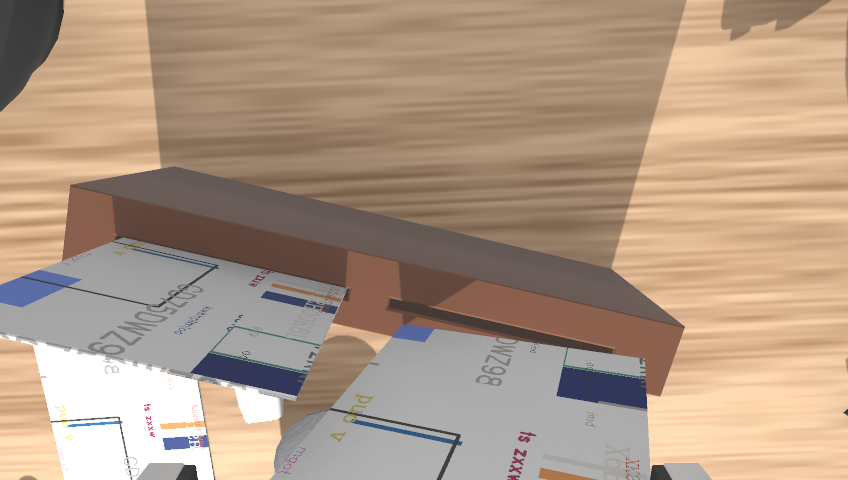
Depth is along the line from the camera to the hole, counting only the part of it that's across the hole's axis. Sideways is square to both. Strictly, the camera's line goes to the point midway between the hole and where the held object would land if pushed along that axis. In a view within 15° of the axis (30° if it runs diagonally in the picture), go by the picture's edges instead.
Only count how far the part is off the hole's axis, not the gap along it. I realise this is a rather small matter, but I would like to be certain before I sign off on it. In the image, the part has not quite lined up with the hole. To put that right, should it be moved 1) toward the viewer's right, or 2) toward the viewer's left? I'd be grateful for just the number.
2
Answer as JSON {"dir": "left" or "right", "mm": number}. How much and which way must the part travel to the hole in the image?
{"dir": "left", "mm": 1.9}
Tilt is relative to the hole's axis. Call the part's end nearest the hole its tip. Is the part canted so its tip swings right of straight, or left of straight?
Right
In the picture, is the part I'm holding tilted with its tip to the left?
No
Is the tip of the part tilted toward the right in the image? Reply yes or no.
yes
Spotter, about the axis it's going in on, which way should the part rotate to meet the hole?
Clockwise
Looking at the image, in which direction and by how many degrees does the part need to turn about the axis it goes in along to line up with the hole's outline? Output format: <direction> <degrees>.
clockwise 13
